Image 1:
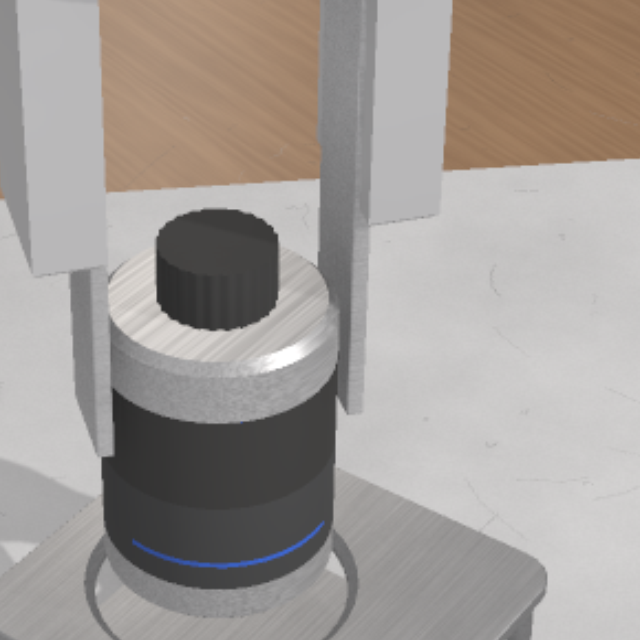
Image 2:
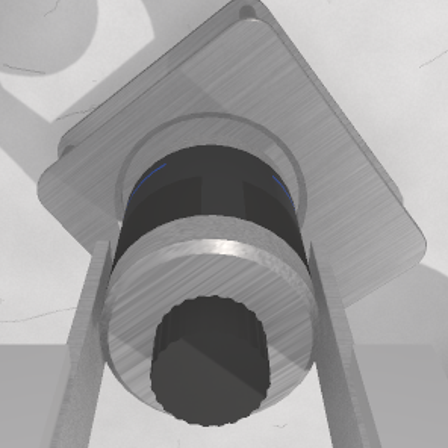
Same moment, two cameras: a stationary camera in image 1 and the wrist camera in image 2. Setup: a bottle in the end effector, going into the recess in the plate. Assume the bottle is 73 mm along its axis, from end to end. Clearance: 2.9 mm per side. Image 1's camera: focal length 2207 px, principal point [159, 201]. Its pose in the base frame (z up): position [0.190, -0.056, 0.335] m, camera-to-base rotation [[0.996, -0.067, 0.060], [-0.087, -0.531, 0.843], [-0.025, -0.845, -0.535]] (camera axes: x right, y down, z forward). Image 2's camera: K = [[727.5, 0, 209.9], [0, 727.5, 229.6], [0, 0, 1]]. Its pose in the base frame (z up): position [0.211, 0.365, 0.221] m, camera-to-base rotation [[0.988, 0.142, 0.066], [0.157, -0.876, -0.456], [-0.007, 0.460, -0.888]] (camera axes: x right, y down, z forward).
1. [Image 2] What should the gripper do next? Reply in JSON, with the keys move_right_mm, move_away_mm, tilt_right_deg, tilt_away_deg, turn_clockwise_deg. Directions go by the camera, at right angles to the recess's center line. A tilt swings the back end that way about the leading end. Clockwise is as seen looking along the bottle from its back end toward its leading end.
{"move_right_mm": 0.1, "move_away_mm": 1.6, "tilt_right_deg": 0, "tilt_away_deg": 0, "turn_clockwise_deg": 0}
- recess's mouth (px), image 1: [221, 577]
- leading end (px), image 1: [218, 546]
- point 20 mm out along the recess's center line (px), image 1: [220, 500]
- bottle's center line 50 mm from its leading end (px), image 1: [217, 343]
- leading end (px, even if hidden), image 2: [210, 209]
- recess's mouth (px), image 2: [210, 204]
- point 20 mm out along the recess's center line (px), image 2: [210, 237]
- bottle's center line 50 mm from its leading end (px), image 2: [210, 311]
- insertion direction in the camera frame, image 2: [0.01, -0.46, 0.89]
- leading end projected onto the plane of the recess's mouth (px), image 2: [210, 199]
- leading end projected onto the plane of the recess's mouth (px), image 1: [218, 572]
